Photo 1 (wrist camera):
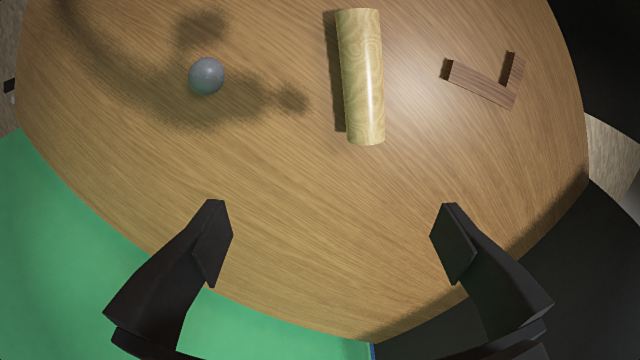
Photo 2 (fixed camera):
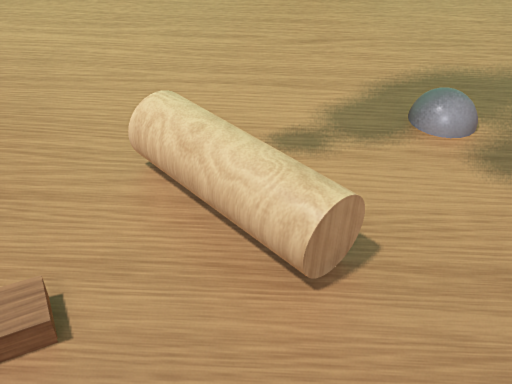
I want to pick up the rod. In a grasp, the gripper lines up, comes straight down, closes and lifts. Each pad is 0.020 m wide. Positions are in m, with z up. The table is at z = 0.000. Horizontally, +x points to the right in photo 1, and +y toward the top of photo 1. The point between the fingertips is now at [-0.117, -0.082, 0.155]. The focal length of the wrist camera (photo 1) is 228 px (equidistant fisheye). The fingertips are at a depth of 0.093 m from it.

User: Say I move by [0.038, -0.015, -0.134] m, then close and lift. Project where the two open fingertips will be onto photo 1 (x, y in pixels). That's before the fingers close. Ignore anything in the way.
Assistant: [318, 138] and [408, 142]

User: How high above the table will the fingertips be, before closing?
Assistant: 0.022 m

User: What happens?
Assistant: It's held firmly, and lifts cleanly.
